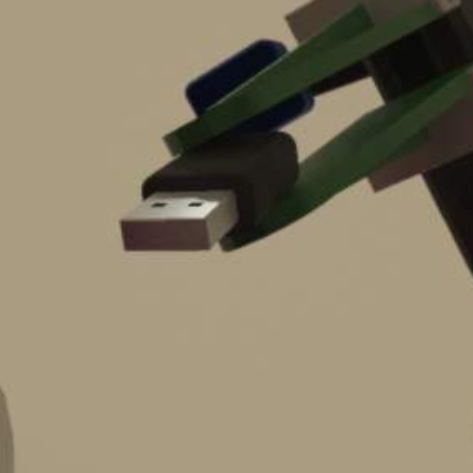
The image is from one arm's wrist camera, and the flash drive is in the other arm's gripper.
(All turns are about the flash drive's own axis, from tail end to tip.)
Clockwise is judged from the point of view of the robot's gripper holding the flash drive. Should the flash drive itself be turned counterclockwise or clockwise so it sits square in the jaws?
clockwise
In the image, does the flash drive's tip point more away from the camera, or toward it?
toward
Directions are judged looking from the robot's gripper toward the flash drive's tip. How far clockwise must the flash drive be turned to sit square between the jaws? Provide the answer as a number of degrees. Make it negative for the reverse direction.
23
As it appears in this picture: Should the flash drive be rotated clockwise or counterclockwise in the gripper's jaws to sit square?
counterclockwise
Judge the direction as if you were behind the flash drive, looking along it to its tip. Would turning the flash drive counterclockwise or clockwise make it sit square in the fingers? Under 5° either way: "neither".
clockwise
